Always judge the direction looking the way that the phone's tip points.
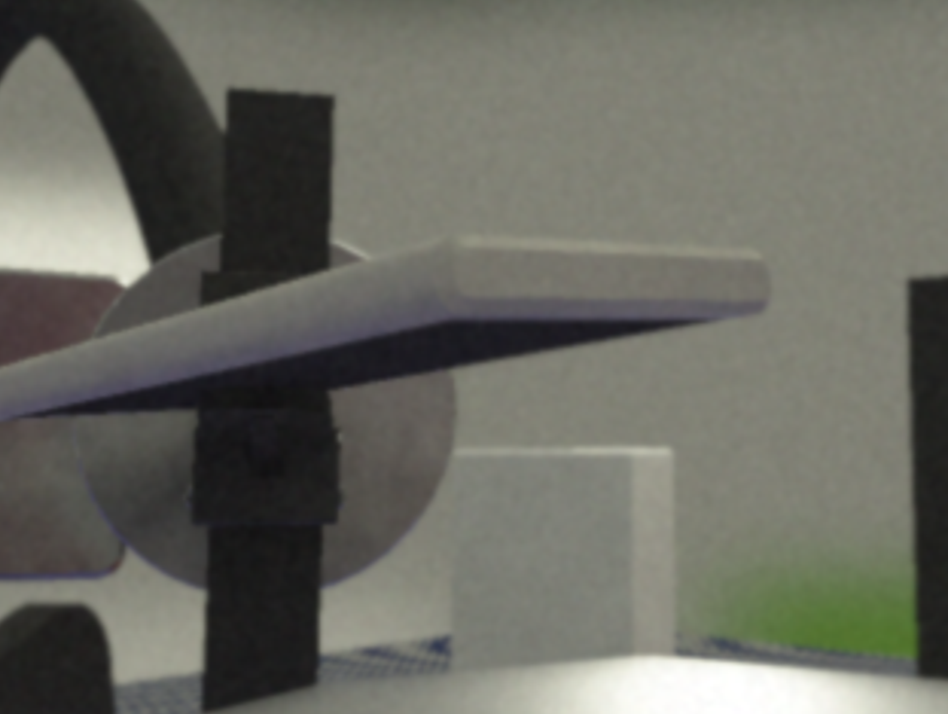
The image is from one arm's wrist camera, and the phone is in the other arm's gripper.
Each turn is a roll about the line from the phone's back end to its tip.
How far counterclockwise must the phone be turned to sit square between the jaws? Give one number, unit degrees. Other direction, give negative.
7
